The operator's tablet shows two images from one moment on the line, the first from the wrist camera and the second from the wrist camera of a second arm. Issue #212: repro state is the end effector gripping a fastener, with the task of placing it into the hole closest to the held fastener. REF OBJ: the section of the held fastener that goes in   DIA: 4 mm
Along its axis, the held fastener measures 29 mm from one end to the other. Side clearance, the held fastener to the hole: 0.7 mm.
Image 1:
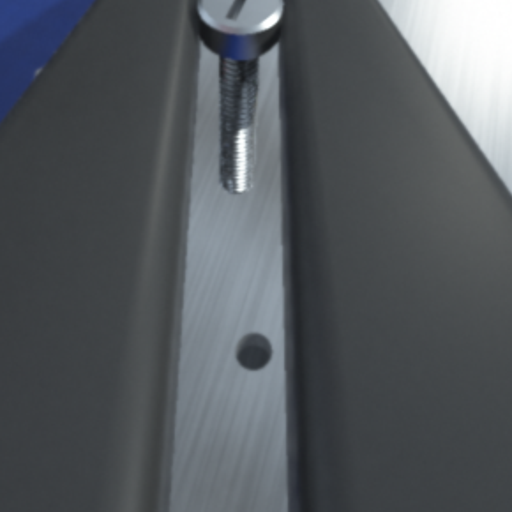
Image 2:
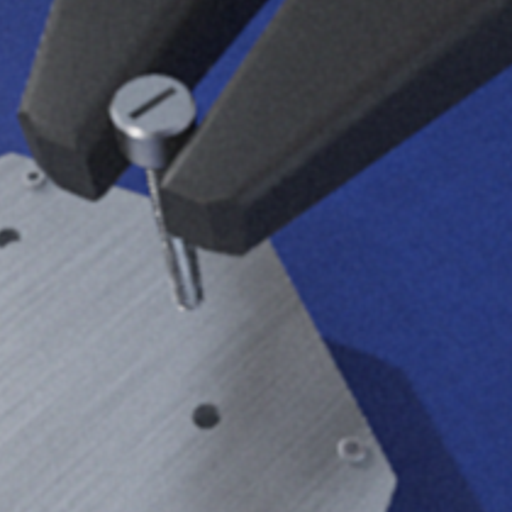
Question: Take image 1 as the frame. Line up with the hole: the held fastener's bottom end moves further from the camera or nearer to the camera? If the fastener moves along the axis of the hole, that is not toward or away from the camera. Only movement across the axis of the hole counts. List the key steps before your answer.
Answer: Image 1: tip at [236, 180], hole at [253, 351]
Image 2: tip at [189, 299], hole at [206, 416]
Let g be the gap along the axis, d the offset away from image 1's camera, and s the offset to the right in image 1
s ≈ -2.7 mm
In image 1 it looks 17.4 mm out along the axis: 0.39 g + 0.92 d + 0.02 s = 17.4
In image 2 it looks 15.1 mm out along the axis: 0.44 g - 0.68 d + 0.58 s = 15.1
Solving: g = 40.6 mm, d = 1.8 mm
Answer: nearer
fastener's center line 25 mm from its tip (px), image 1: [239, 28]
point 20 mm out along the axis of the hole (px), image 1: [256, 283]
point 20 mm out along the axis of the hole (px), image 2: [194, 361]
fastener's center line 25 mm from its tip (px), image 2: [159, 137]
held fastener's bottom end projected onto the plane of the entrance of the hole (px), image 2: [214, 429]
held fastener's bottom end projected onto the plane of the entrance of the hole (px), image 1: [235, 340]

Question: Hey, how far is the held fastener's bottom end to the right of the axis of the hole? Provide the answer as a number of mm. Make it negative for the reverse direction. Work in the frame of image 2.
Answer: 1.0
